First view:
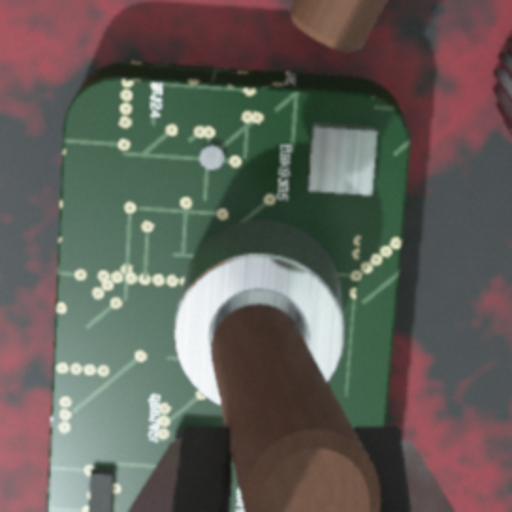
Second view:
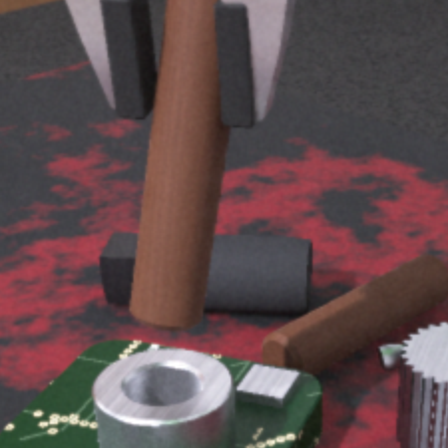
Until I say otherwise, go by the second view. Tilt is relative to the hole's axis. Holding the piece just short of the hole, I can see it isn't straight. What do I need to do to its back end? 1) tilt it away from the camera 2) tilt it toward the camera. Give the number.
2

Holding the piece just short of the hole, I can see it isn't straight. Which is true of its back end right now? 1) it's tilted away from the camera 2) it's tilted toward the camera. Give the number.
1

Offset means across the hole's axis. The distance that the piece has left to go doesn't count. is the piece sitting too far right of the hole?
yes

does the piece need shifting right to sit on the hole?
no

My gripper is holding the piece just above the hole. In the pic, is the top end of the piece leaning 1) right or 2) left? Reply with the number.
1

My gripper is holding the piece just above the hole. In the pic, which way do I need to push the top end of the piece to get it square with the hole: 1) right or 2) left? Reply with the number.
2

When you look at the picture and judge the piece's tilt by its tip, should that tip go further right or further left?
The tip should go further right.

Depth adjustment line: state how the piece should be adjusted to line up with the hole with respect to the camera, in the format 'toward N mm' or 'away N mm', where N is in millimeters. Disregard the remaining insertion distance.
toward 3.5 mm
